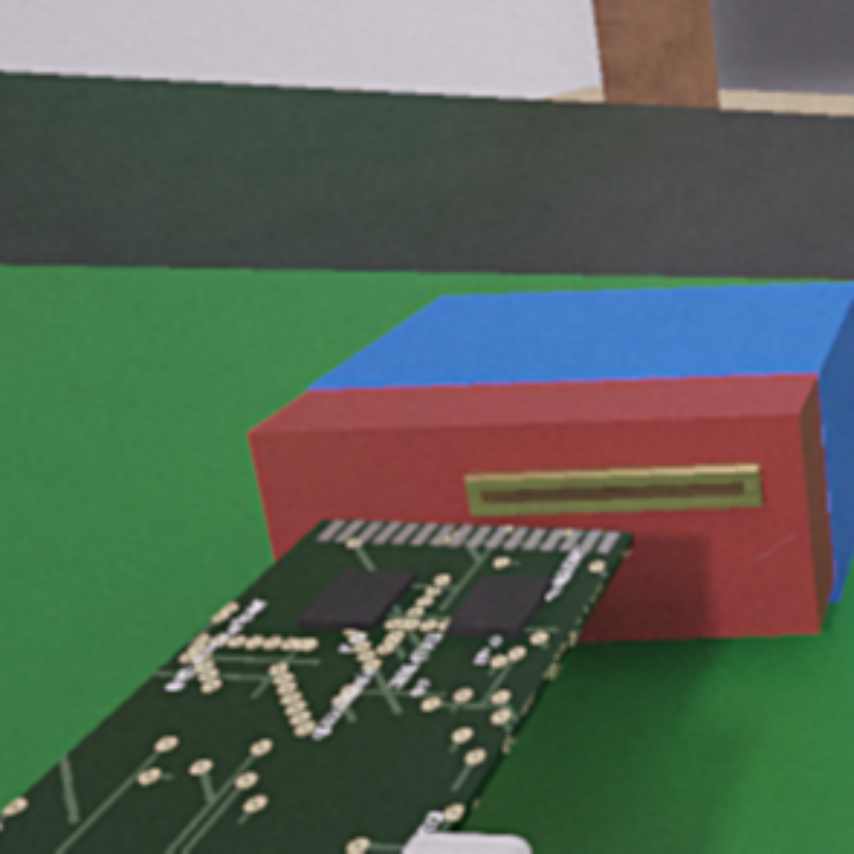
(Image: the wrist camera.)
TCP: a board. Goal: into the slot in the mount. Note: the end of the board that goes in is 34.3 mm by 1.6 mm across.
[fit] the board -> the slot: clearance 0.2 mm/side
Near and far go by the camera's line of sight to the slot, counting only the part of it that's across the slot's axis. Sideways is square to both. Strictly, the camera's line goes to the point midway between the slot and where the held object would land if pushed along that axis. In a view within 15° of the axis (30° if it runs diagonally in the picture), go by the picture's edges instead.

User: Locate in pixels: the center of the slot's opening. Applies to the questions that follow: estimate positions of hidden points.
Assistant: (612, 493)

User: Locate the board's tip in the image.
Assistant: (479, 530)

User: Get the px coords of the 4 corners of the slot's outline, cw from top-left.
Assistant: (480, 491), (743, 482), (745, 495), (482, 504)

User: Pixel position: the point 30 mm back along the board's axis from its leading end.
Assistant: (305, 737)

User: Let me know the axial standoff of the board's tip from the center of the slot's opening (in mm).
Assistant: 22.2 mm

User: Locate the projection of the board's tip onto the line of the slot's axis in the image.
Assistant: (539, 595)

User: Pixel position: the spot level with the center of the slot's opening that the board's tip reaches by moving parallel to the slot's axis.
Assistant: (562, 436)

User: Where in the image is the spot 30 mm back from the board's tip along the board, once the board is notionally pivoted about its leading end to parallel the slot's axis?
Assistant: (308, 725)

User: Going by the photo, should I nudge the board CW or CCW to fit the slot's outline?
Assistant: Nudge it 4° CCW.

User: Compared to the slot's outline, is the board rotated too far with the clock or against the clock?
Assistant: with

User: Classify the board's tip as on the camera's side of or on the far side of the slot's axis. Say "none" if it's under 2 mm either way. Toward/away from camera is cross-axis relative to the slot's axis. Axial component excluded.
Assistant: Camera's side

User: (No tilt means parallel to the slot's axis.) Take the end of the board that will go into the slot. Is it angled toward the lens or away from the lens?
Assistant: Toward the lens

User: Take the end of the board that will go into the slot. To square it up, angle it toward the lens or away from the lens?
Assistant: Away from the lens

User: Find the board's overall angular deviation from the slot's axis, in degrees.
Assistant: 3°
